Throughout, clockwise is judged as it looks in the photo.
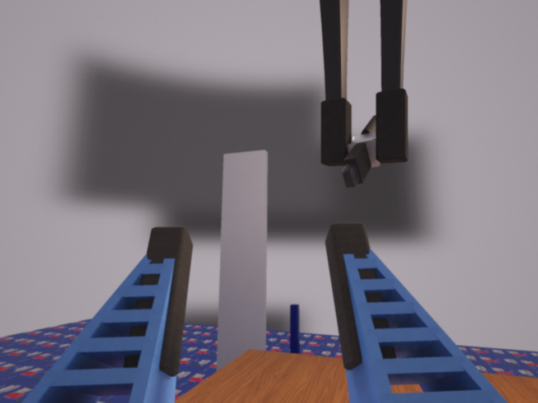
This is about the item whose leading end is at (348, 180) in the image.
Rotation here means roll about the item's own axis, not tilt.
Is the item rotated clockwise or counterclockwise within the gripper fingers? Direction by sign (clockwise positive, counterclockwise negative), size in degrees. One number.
-8
